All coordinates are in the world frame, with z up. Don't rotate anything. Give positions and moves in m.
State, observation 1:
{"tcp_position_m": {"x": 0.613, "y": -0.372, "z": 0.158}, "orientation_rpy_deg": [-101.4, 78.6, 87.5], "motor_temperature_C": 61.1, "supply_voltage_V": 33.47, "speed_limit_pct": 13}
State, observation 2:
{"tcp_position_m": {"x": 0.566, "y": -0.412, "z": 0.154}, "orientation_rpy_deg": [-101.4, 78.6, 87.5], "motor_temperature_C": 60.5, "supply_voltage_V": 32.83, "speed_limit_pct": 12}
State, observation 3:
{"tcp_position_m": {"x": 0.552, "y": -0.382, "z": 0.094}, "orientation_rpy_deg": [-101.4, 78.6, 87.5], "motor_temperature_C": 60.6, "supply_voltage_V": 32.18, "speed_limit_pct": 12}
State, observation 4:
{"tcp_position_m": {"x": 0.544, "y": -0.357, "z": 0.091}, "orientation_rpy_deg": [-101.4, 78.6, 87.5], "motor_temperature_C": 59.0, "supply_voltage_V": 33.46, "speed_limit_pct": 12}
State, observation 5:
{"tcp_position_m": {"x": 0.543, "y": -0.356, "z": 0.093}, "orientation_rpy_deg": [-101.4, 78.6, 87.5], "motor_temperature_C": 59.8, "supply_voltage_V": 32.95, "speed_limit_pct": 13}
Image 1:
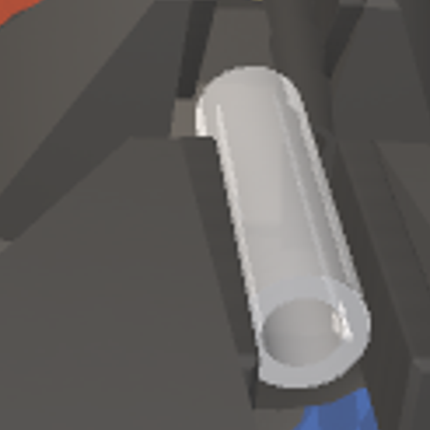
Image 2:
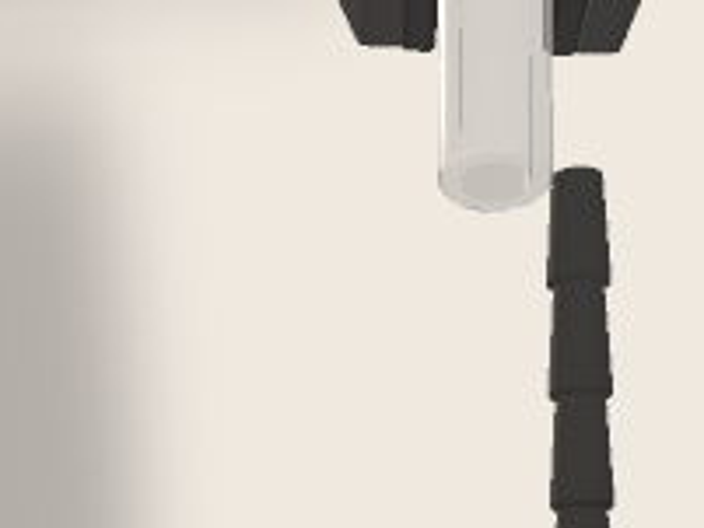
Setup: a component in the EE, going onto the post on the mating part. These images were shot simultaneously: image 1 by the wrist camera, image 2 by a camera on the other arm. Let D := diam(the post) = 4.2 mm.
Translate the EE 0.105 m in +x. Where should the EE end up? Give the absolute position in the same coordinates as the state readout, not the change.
{"x": 0.648, "y": -0.356, "z": 0.093}
